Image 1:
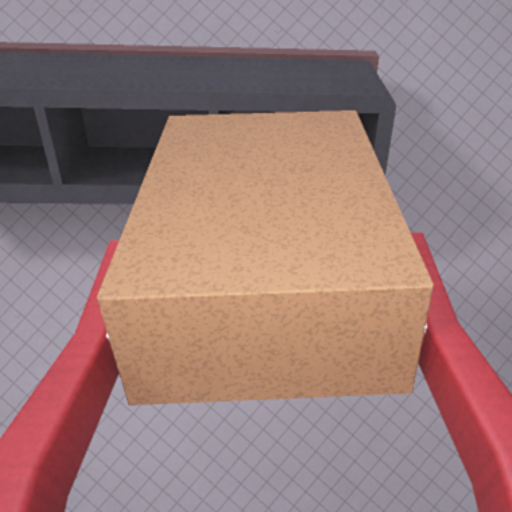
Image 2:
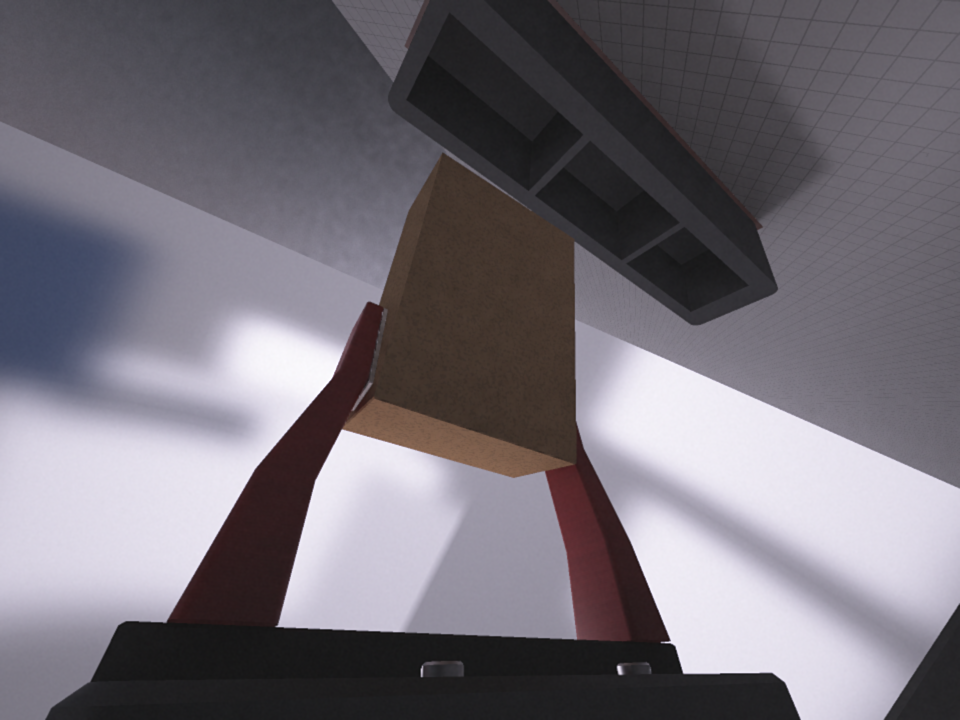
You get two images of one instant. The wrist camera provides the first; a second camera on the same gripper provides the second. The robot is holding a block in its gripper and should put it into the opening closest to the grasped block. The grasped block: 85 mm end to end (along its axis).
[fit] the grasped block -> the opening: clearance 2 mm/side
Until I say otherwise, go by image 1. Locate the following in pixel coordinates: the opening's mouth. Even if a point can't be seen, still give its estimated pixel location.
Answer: (297, 151)
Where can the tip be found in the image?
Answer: (264, 155)
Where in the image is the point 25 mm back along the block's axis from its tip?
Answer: (265, 193)
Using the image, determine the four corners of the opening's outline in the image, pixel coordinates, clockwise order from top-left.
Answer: (218, 110), (379, 113), (368, 188), (221, 186)
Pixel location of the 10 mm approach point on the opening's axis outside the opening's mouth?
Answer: (298, 162)
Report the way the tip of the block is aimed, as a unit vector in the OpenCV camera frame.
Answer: [-0.04, -0.58, 0.82]
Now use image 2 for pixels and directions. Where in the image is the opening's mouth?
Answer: (496, 117)
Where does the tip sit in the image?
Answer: (492, 224)
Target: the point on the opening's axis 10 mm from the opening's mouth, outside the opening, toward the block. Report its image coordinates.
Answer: (493, 132)
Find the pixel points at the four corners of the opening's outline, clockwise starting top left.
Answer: (449, 12), (583, 134), (528, 191), (406, 99)
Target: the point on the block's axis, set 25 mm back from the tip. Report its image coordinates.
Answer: (484, 274)
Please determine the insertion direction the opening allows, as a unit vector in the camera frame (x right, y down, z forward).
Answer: [0.11, -0.86, 0.49]
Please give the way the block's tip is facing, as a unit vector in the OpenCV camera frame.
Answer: [0.12, -0.86, 0.50]
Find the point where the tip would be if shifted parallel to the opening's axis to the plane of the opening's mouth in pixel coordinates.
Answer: (500, 165)
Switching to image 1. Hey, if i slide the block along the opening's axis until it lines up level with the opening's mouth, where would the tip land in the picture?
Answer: (264, 115)
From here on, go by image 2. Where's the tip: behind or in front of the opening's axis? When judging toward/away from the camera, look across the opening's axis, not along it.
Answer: behind
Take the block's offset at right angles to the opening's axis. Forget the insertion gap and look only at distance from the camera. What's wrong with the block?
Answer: Too far from the camera.
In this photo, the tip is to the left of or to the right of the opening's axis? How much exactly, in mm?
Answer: right, 4.3 mm
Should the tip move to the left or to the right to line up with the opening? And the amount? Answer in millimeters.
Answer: left, 4.3 mm
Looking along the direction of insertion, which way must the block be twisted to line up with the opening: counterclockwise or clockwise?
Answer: clockwise
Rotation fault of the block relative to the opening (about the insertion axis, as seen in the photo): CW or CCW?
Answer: CCW
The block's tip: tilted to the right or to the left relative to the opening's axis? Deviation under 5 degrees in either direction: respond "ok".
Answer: ok
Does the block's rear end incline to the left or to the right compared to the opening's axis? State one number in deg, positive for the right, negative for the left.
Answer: 0
